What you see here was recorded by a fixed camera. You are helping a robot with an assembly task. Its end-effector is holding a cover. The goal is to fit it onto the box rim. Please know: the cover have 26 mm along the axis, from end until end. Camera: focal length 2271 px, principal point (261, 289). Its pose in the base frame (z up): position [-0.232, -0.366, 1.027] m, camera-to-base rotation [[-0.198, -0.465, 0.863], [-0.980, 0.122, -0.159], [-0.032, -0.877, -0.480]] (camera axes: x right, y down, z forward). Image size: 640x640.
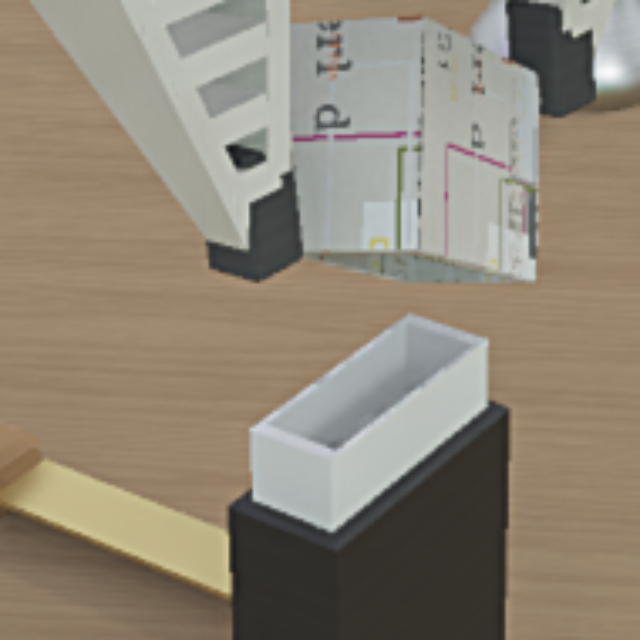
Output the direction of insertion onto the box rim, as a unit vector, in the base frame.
[0.00, 0.00, -1.00]
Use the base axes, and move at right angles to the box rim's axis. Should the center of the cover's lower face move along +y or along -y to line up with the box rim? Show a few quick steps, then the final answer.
Move right ≈ -4.5 mm, along [-0.24, -0.97, 0.00]
Move to the far side ≈ -3.1 mm, along [0.97, -0.24, 0.00]
y: -4.5 × -0.97 + -3.1 × -0.24 = 5.1 mm
Final answer: +y
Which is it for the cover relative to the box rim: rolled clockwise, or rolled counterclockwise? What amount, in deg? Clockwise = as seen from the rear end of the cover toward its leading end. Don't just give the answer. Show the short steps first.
Across its leading end, its midline runs from (342, 269) to (480, 267)
Matched to the box rim, that would run from (349, 270) to (473, 266)
So it's rolled about 11° counterclockwise
Final answer: 11° counterclockwise
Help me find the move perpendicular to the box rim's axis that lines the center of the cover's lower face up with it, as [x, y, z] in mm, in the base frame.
[-1.9, 5.1, 0.0]
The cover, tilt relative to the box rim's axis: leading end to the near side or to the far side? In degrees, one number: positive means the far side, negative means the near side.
-33
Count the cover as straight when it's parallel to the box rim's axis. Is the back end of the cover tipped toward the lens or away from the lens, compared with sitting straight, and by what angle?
Away from the lens, 33°
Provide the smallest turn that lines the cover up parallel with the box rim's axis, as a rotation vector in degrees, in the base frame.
[-10, -32, 0]
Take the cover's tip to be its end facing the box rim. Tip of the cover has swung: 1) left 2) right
1
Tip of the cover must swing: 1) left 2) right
2
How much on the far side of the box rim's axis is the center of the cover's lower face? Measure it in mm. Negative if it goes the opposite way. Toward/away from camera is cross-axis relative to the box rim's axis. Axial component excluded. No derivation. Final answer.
3.1
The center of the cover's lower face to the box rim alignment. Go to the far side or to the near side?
near side
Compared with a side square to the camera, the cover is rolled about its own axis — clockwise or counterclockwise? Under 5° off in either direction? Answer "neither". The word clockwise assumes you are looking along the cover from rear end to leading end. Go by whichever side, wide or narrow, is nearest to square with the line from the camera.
clockwise
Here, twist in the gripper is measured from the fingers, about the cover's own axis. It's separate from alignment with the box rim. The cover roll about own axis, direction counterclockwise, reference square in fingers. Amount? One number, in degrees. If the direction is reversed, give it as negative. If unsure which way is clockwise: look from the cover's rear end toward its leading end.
22
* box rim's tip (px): (372, 383)
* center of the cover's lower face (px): (410, 268)
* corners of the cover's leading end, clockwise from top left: (271, 253), (416, 251), (535, 282), (405, 283)
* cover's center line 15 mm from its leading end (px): (413, 141)
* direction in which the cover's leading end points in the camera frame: [-0.03, 1.00, -0.08]
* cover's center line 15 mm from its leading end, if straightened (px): (410, 152)
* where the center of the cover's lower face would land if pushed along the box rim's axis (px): (410, 369)
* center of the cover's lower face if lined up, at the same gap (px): (371, 281)
